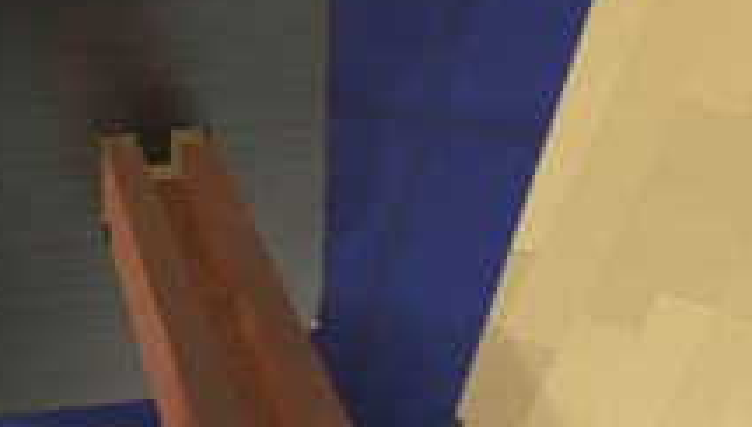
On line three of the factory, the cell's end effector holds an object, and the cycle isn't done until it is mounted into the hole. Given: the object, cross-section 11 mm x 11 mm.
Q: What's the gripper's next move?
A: It's lined up and straight, so slide it straight in.
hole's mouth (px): (157, 184)
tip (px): (162, 196)
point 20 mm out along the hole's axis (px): (188, 266)
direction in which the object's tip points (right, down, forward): [-0.21, -0.50, 0.84]
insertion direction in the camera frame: [-0.21, -0.50, 0.84]
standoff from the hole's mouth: 3.7 mm
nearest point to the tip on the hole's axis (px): (162, 197)
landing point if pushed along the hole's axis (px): (157, 182)
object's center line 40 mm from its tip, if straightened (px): (235, 388)
